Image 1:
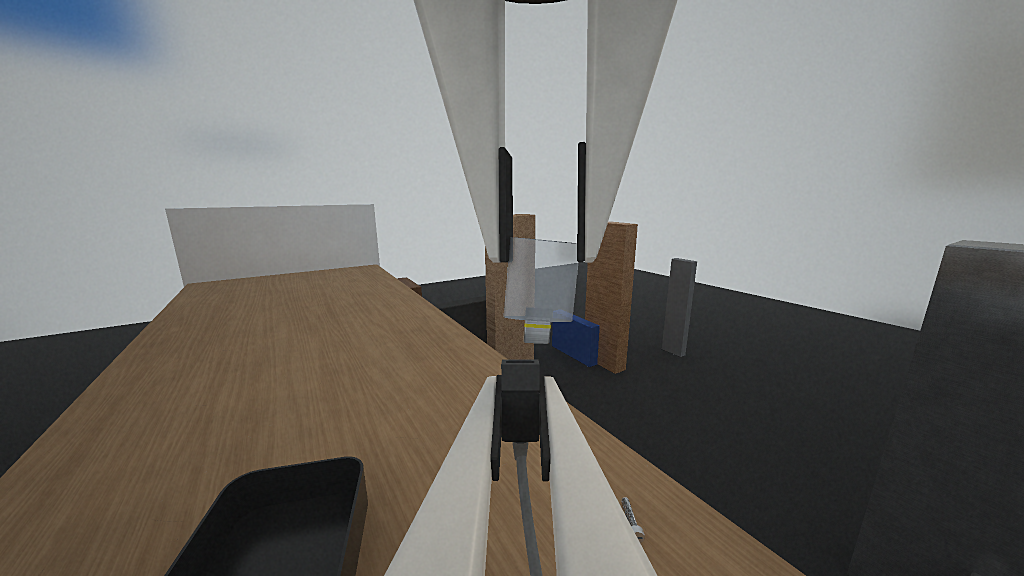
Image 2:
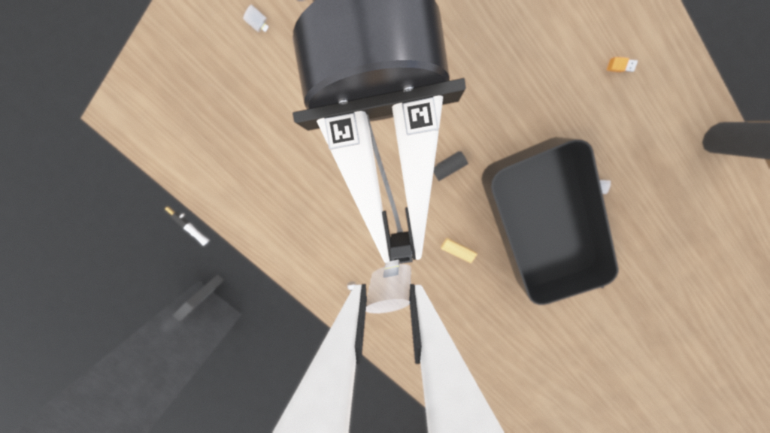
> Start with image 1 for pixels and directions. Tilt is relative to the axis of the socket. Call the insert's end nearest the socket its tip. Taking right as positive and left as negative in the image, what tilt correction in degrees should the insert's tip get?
5.4°
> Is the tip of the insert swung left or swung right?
It's swung left.
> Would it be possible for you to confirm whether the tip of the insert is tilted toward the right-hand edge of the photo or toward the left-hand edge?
It is tilted toward the left-hand edge.
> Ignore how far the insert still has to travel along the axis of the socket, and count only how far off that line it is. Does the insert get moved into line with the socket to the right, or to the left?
left
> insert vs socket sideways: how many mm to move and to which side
5 mm, left
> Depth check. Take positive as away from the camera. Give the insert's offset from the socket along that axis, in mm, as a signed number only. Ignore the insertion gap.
-5
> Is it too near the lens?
Yes
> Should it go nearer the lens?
No
